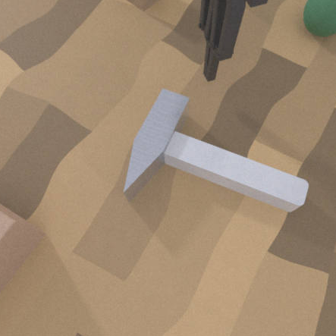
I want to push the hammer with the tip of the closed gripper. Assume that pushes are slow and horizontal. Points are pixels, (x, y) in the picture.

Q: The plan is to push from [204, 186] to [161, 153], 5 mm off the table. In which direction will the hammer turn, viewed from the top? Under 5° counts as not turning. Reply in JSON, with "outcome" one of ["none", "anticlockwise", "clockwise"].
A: {"outcome": "none"}
